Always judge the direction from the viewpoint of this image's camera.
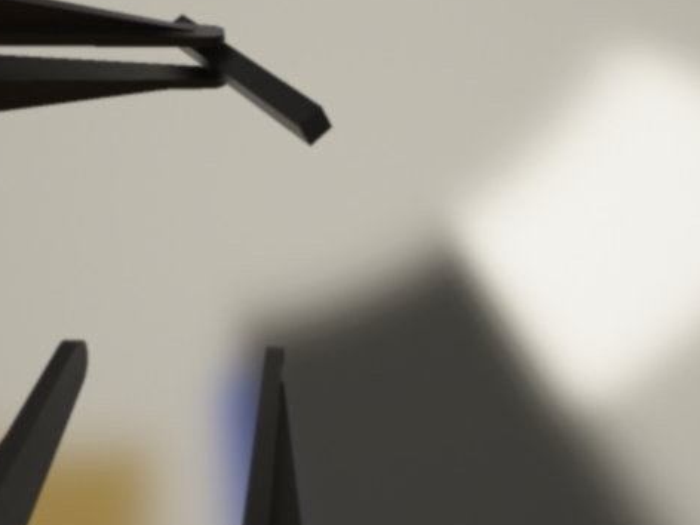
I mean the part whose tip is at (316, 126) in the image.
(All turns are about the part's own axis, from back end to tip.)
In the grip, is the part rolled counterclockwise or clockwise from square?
counterclockwise
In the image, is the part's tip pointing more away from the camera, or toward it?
toward
